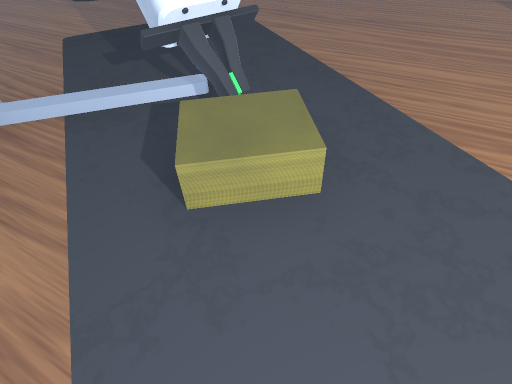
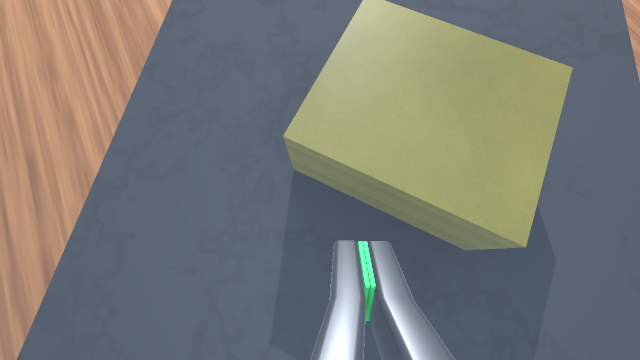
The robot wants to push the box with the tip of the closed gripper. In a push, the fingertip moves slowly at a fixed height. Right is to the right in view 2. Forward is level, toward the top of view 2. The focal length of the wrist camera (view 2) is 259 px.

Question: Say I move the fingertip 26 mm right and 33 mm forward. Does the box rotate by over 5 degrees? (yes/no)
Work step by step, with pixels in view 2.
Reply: The push goes from (360, 258) to (421, 173).
In view 2, it goes mostly up.
The center of mass is at (416, 124). Projected to the push's height, it's at (419, 120).
The push's line passes right of the center of mass.
Pushing up, right of the center of mass, turns it counterclockwise.
Answer: yes

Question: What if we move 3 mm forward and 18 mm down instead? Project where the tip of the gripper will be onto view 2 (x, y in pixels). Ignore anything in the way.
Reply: (354, 250)

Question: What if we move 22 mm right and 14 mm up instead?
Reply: (436, 259)
